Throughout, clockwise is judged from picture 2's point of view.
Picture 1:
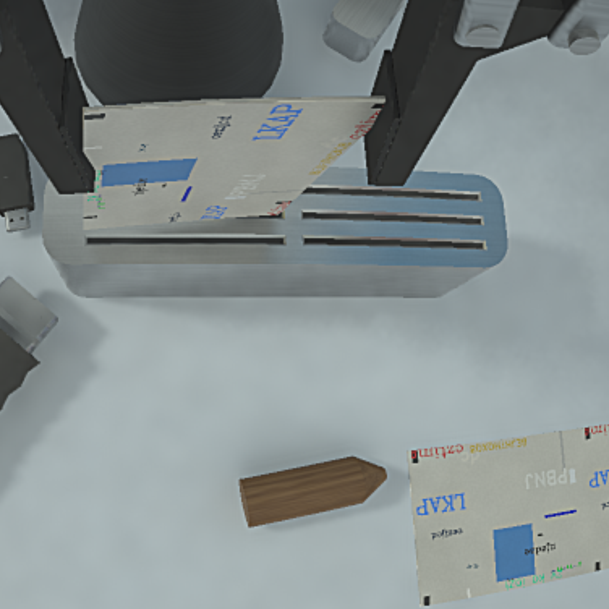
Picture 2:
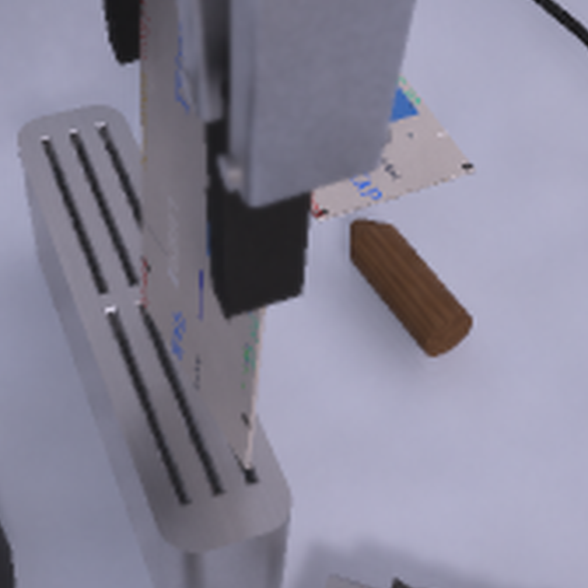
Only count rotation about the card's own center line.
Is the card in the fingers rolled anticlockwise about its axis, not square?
Yes

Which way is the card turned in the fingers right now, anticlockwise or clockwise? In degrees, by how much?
5 degrees anticlockwise

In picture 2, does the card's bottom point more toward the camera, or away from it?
Away
